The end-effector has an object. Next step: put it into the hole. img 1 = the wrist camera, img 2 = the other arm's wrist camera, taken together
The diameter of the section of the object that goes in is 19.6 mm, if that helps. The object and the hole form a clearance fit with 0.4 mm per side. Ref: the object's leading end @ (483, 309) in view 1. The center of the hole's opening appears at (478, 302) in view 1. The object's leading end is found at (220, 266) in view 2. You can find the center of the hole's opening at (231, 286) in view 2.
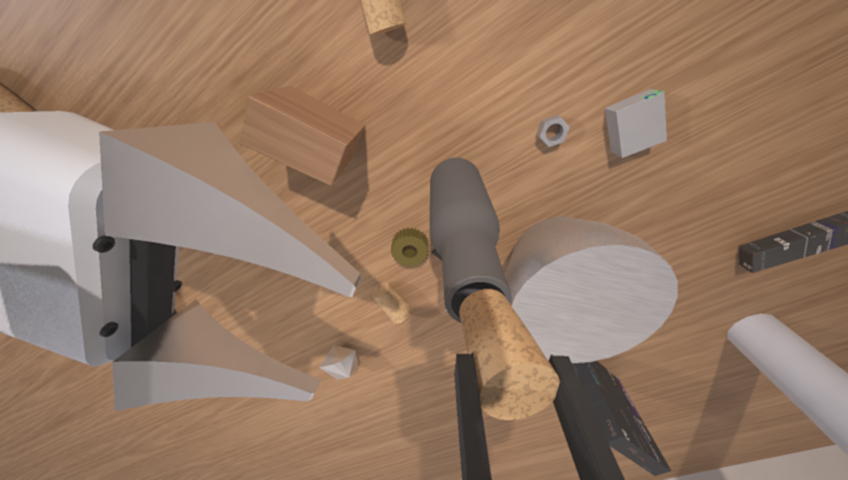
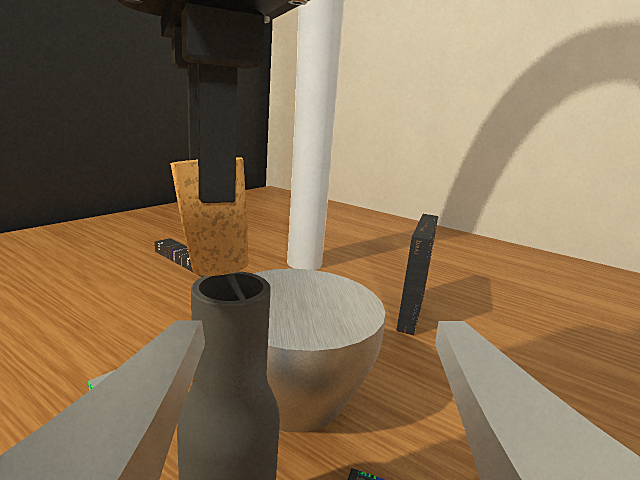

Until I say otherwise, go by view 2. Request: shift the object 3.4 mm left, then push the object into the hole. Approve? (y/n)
No. That move goes the wrong way. Tilt the object's rear end 7° right and 6° towards the camera, pivoting on its tip. Shift the object 3.4 mm right. Then guide it straight in.
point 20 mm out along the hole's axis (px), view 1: (486, 346)
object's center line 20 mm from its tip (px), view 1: (502, 353)
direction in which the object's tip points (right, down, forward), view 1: [-0.10, -0.43, 0.90]
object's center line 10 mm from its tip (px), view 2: (217, 235)
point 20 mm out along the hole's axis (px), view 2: (232, 227)
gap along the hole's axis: 6.9 mm
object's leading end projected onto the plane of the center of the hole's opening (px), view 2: (220, 286)
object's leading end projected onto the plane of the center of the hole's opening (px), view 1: (481, 296)
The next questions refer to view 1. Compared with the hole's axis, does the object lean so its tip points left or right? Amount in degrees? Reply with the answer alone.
8° left
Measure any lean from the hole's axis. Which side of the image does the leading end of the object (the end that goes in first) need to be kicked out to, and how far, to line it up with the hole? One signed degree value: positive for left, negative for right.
-8°
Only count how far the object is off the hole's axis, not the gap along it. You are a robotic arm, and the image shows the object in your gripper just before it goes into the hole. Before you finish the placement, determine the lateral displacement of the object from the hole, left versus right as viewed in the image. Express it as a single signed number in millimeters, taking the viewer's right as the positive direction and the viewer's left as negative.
+1.5 mm
